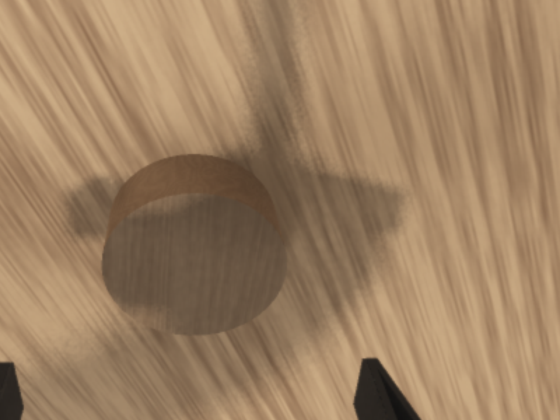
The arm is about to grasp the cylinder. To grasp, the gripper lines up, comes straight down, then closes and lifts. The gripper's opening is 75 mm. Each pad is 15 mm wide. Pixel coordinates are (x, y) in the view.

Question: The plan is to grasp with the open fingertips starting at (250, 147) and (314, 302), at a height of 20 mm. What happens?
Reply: It slips out as the fingers close.
